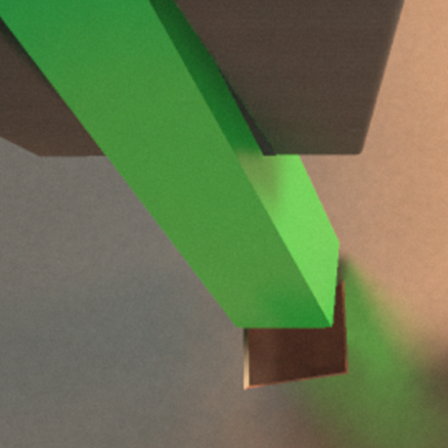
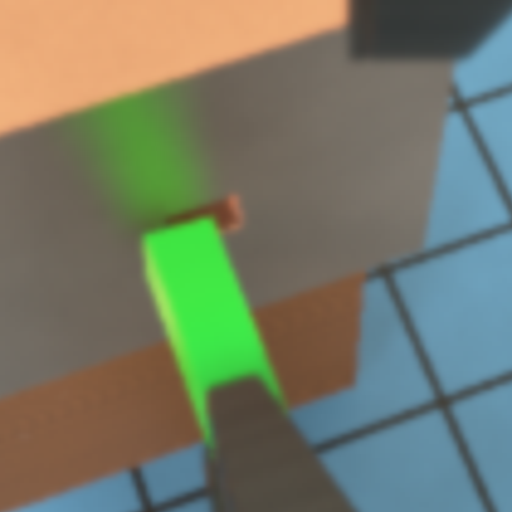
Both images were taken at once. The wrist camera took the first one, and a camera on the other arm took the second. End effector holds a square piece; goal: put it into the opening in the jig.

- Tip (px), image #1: (288, 284)
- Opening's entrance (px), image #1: (294, 333)
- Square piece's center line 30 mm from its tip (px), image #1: (170, 86)
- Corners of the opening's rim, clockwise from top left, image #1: (246, 296), (340, 282), (344, 370), (247, 385)
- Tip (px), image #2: (177, 244)
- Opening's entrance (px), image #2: (204, 223)
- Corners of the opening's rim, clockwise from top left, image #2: (168, 219), (235, 196), (239, 226), (174, 248)
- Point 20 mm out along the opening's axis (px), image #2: (261, 369)
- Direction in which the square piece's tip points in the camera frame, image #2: [-0.37, -0.83, 0.42]
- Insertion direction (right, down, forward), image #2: [-0.37, -0.86, 0.36]
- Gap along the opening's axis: 2 mm
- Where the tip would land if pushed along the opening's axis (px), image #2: (173, 233)
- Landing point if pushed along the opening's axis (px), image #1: (294, 292)

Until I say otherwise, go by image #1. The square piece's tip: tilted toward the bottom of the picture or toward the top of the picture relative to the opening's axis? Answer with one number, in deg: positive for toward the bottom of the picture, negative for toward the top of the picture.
+1

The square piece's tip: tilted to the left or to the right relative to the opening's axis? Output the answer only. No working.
Left

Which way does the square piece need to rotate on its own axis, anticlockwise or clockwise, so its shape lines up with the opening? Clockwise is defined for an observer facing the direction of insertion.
Anticlockwise

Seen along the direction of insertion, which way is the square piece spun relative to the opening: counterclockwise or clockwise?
It's spun clockwise.

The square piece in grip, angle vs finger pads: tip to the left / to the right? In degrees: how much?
0 deg

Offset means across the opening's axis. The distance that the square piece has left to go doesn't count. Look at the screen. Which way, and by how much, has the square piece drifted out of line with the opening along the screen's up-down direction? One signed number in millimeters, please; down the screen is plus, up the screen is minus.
-4 mm

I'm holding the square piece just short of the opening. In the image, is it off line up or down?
up

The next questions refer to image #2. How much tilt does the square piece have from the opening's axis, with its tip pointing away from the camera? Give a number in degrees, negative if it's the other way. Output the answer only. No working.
+4

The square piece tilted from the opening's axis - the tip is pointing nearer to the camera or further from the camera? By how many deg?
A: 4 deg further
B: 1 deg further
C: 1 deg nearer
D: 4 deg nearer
A
